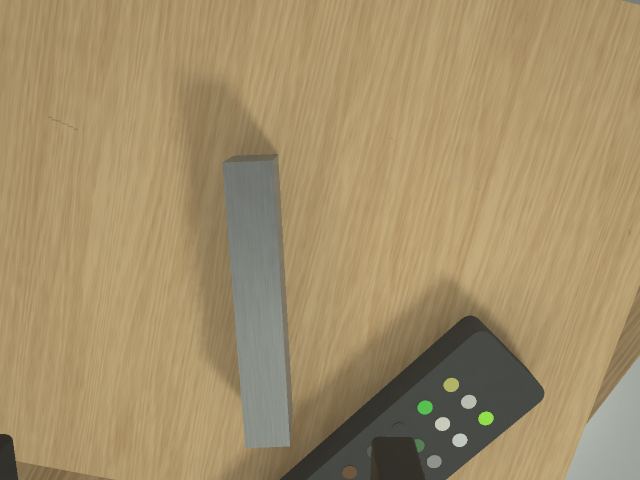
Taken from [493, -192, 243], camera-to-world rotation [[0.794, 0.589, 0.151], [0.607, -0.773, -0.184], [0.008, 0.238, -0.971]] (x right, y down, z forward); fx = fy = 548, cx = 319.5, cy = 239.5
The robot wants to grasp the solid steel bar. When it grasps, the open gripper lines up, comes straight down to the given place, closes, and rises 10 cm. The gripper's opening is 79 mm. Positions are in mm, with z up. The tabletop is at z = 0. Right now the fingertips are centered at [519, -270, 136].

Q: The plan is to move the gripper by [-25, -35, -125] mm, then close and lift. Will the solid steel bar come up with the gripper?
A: No
